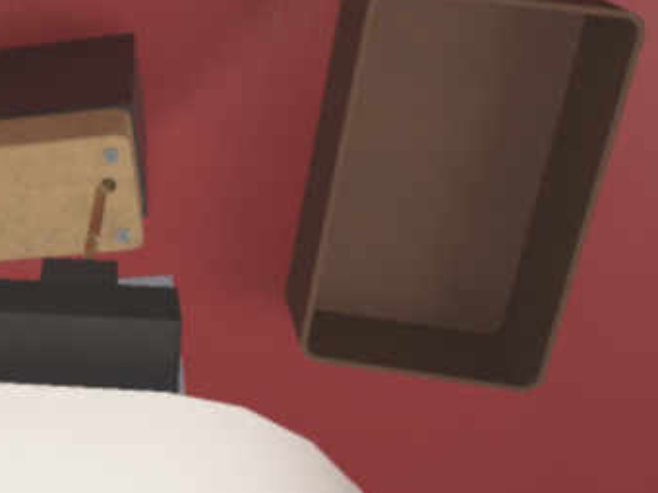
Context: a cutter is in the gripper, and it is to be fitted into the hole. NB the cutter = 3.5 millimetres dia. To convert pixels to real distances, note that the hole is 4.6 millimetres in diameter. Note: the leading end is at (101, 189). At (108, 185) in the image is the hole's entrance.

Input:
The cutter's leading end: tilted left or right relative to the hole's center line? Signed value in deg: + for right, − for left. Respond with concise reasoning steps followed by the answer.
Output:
Leading end at (101, 189)
30 mm back along its center line: (91, 247)
If it were straight, that would be at (95, 246)
The difference has a component of 4.0 px left
At about 4.18 px/mm, that's 4.0 / 4.18 = 1.0 mm
Its back end leans asin(1.0 / 30) = 2° that way, so its leading end points right
Answer: 2
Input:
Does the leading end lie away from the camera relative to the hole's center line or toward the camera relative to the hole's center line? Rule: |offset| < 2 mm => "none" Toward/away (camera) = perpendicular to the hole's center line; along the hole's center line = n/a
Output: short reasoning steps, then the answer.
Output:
Leading end at (101, 189), hole at (108, 185)
Gap along the axis ≈ 9.1 mm
Pushed straight in, it lands at (102, 174)
Its miss has a component of 10.0 px toward the camera
Scale that way ≈ 3.21 px/mm
Offset = 10.0 / 3.21 = 3.1 mm
Answer: Toward
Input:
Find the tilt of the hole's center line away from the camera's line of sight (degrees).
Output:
26 degrees
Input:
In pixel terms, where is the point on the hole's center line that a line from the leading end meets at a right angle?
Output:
(107, 200)
